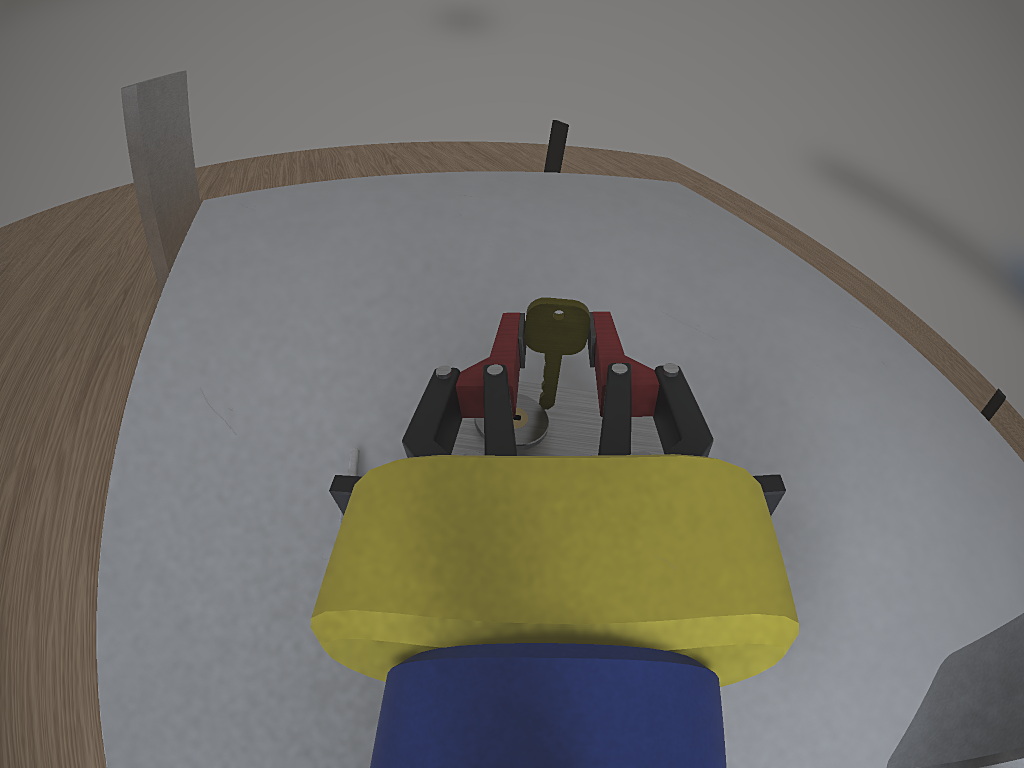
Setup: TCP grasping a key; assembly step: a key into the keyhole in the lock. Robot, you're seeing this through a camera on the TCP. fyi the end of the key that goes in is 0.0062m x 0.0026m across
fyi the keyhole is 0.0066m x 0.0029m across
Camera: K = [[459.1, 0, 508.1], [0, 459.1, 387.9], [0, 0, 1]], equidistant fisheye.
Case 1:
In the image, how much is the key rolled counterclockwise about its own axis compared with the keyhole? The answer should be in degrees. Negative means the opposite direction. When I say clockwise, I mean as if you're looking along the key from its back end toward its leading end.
-1

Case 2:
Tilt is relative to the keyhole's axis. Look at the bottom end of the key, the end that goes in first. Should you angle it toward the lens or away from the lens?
toward

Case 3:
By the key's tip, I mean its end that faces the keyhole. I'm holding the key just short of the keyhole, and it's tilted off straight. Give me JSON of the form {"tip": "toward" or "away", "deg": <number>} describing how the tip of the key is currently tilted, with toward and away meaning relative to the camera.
{"tip": "away", "deg": 5}

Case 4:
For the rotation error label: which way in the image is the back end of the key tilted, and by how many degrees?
Left, 4°

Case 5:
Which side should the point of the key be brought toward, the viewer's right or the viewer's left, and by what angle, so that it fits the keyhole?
The viewer's left, 4°

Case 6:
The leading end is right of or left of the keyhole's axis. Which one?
Right

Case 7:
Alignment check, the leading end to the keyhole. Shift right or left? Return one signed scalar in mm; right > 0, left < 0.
-12.0

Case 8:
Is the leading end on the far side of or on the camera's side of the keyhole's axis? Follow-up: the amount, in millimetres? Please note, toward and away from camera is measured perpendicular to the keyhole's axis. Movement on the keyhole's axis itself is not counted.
Far side, 9.2 mm

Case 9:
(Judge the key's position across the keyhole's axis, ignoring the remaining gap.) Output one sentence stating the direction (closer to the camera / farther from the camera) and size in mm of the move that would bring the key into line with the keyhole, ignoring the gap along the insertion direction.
Move it 9.2 mm closer to the camera.
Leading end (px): (545, 407)
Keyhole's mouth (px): (512, 416)
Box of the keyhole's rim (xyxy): [503, 413, 520, 420]
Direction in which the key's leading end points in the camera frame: [-0.04, 0.69, 0.72]
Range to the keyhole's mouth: 17.8 cm
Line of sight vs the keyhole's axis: 45°
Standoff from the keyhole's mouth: 0.3 mm
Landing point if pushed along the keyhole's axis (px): (545, 407)
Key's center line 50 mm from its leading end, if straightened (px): (572, 300)
